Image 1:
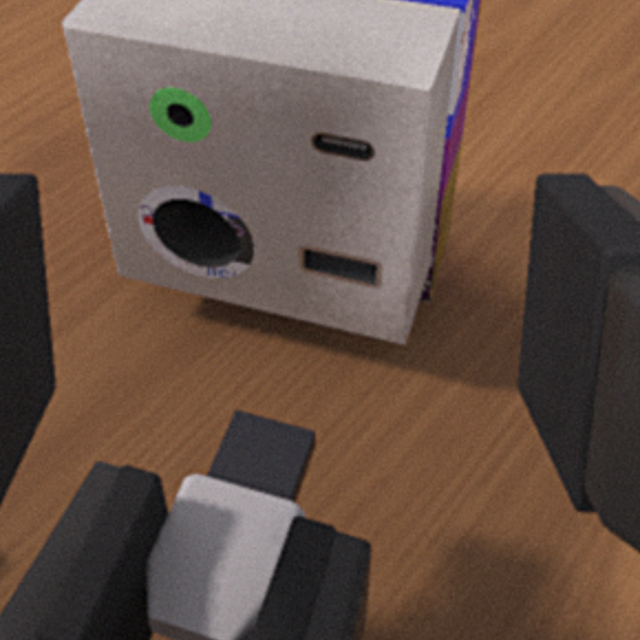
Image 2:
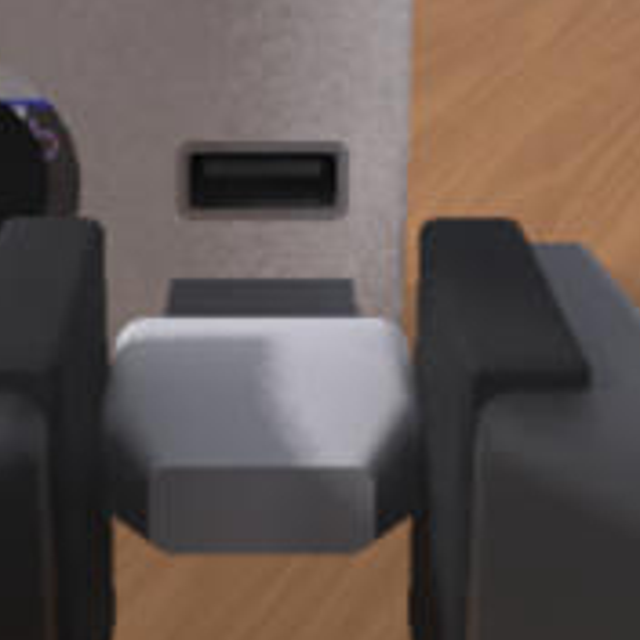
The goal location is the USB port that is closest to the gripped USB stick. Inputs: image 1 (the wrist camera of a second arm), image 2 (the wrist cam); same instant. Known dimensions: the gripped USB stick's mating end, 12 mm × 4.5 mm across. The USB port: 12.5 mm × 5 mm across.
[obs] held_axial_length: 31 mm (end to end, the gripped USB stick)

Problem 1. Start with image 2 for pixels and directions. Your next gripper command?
It's lined up and straight, so slide it straight in.
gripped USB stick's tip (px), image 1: (275, 428)
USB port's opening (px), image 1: (339, 266)
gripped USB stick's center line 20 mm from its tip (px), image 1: (225, 555)
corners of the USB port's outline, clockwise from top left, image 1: (303, 248), (377, 264), (375, 284), (304, 268)
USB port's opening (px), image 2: (262, 181)
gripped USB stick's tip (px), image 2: (261, 308)
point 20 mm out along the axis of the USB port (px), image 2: (262, 250)
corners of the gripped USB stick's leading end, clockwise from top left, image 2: (169, 276), (353, 276), (352, 340), (170, 340)
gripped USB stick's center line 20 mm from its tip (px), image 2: (261, 425)
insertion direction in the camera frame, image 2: [0.00, -0.32, 0.95]
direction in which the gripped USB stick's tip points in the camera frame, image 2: [0.00, -0.32, 0.95]
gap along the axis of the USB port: 32.6 mm
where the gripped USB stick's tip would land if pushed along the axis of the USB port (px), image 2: (261, 182)
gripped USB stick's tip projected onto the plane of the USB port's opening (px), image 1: (339, 267)
